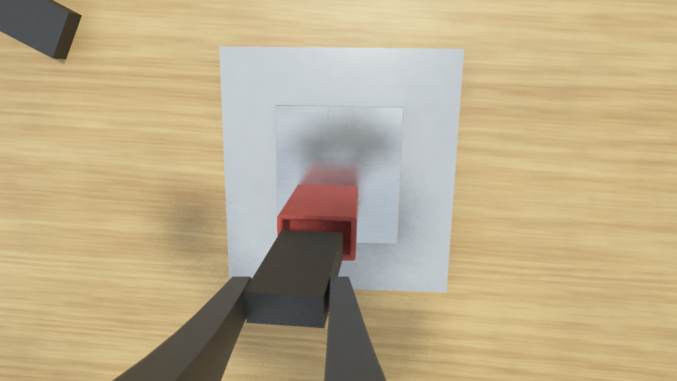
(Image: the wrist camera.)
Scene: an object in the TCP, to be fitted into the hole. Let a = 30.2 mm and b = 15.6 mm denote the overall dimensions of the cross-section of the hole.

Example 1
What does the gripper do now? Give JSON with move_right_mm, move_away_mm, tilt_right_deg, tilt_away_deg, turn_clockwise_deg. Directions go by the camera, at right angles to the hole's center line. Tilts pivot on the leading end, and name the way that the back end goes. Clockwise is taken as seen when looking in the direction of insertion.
{"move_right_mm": 1.0, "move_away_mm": -1.1, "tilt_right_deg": 2, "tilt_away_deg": -7, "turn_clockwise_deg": 1}
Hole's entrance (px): (316, 237)
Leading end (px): (312, 243)
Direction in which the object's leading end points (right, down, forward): [0.13, -0.32, 0.94]
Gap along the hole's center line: 6 mm
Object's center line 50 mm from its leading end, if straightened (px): (295, 295)
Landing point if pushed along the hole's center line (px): (313, 239)
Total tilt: 7°
